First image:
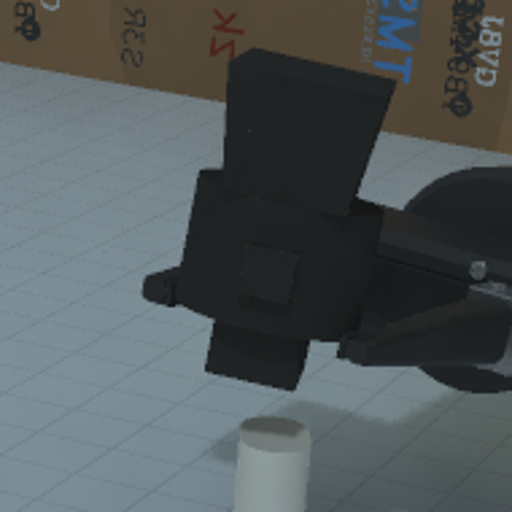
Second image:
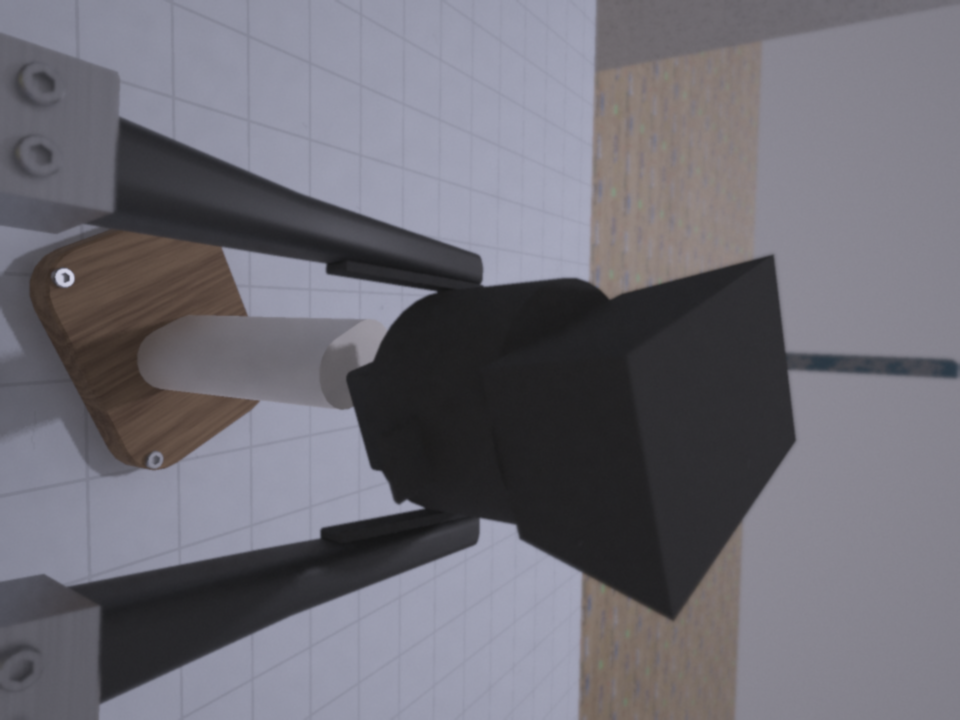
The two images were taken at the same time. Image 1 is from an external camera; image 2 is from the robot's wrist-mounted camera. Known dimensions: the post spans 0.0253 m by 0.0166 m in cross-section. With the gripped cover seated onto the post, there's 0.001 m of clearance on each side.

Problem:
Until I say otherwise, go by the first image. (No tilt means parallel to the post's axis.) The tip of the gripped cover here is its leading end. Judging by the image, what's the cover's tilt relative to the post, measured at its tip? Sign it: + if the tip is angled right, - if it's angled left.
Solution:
-7°
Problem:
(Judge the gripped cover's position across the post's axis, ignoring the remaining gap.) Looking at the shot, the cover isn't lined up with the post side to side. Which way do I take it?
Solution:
Right
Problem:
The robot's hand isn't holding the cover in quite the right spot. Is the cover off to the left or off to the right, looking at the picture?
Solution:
It's off to the left.
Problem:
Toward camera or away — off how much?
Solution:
2.3 mm away from the camera.
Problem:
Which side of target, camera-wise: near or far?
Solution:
Far.
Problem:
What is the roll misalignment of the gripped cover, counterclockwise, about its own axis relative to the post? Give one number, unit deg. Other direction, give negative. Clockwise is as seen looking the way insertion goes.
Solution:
-9
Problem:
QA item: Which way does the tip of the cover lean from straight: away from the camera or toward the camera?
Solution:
The tip leans 7° toward the camera.
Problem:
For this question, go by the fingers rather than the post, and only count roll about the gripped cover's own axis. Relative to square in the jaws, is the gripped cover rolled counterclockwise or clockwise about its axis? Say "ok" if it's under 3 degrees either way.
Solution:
counterclockwise
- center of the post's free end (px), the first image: (275, 434)
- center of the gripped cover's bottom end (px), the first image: (255, 370)
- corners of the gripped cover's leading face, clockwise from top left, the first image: (217, 349), (304, 369), (294, 392), (203, 371)
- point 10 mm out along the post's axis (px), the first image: (279, 394)
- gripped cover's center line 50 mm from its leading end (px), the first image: (298, 159)
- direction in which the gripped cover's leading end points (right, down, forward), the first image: [-0.21, 0.92, 0.34]
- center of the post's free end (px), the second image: (358, 363)
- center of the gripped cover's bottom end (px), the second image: (409, 397)
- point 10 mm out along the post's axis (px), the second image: (392, 365)
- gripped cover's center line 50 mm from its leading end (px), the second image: (613, 404)
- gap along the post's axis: 14.7 mm
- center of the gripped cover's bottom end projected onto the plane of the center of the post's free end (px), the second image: (358, 392)
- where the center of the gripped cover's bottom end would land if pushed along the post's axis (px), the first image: (250, 429)
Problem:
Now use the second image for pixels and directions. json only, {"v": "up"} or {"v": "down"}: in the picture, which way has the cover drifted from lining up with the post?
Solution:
{"v": "down"}
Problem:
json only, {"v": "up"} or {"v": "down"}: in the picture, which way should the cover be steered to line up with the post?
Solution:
{"v": "up"}
